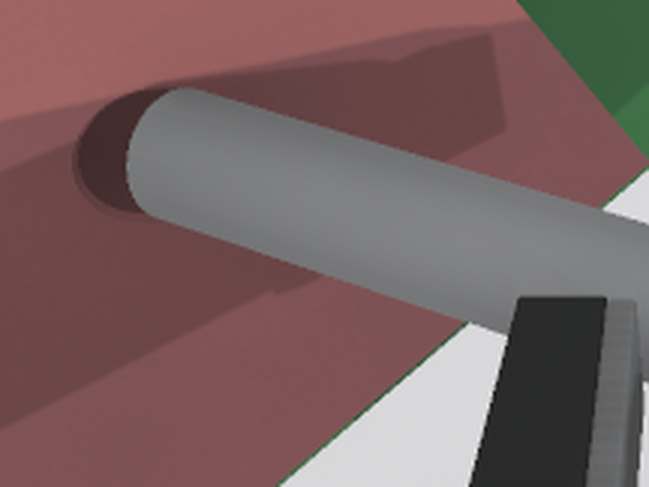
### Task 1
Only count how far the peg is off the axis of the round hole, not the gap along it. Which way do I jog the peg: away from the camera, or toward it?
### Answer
away

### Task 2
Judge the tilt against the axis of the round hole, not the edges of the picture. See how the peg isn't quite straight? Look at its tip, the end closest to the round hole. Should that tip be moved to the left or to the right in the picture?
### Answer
Right

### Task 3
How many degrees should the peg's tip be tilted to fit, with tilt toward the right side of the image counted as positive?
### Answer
31.6°

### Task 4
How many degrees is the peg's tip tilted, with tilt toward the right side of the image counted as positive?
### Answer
-31.6°

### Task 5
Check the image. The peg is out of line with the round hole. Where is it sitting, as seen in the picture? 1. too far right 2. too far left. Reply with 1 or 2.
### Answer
1
